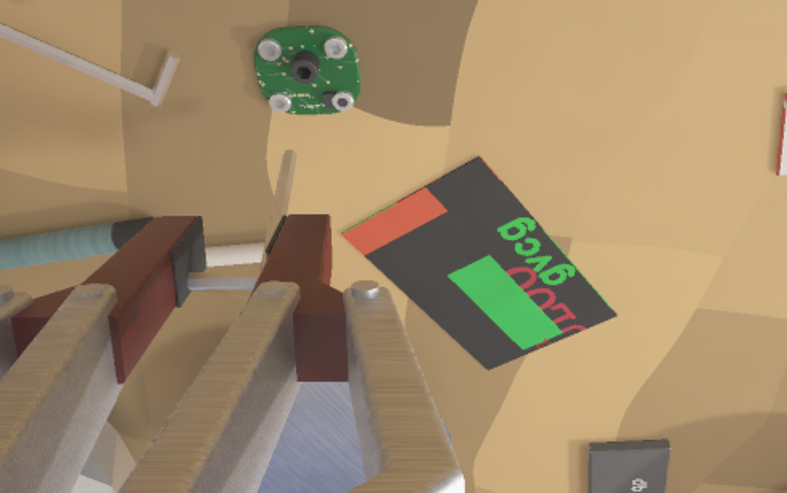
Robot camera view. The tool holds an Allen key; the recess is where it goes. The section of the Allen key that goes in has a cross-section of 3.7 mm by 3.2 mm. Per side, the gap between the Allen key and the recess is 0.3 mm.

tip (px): [290, 154]
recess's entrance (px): [303, 72]
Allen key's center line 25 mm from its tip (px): [278, 217]
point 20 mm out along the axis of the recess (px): [293, 116]
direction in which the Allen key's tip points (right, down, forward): [0.00, -0.63, 0.78]
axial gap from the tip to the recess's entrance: 25 mm
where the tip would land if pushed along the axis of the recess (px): [303, 98]
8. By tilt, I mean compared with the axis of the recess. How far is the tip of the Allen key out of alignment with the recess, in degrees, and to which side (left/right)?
1.5 degrees, left
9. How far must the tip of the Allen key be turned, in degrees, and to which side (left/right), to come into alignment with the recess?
1.5 degrees, right
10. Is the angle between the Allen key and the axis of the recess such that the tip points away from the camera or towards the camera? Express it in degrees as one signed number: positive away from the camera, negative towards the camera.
3.2
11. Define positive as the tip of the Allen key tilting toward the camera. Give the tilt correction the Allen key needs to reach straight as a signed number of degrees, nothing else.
3.2
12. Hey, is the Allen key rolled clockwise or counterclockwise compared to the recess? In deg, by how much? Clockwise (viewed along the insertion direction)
Can't tell exactly from this view: probably between 7.0 degrees clockwise and 25.0 degrees counterclockwise. I'd look again from closer, or from another side.
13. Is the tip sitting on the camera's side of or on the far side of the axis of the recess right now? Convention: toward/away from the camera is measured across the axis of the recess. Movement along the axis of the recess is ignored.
far side
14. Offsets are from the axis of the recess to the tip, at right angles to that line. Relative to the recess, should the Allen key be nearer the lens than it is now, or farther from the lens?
Nearer
